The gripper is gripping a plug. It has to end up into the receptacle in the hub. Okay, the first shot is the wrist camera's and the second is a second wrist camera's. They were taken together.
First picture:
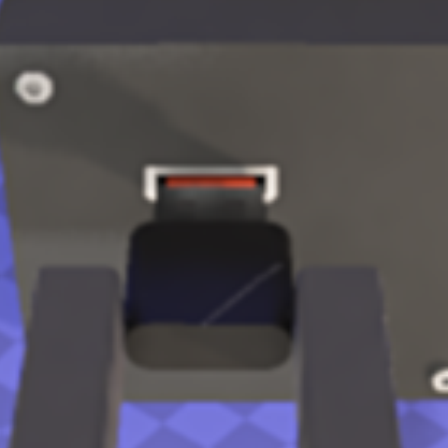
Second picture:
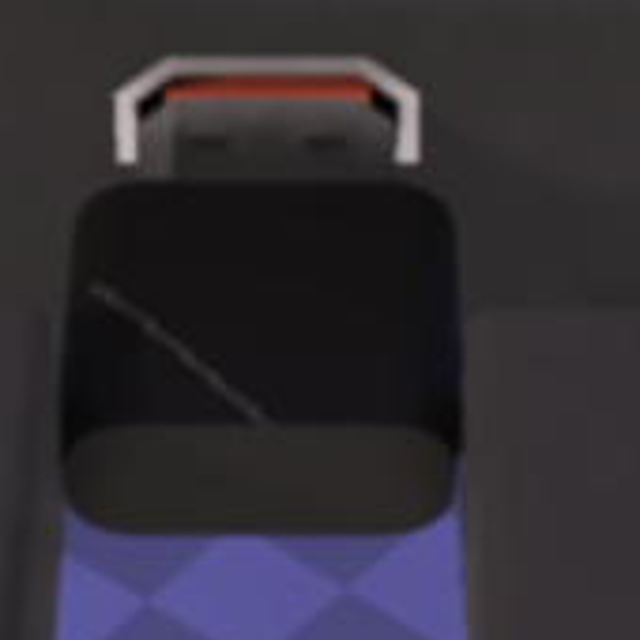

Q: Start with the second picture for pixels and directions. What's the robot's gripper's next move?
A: It's lined up and straight, so guide it straight in.
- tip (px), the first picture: (211, 197)
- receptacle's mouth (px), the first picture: (211, 189)
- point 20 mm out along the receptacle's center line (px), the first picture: (209, 291)
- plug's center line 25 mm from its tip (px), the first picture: (208, 330)
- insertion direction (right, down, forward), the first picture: [0.00, -0.60, 0.80]
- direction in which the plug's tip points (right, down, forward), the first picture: [0.00, -0.60, 0.80]
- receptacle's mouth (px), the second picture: (267, 109)
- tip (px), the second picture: (267, 128)
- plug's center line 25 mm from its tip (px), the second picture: (260, 441)
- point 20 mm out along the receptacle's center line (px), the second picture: (262, 349)
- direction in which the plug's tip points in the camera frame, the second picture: [0.00, -0.60, 0.80]
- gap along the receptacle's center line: 1.7 mm
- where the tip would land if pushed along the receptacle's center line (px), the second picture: (267, 109)
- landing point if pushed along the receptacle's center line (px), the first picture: (211, 189)
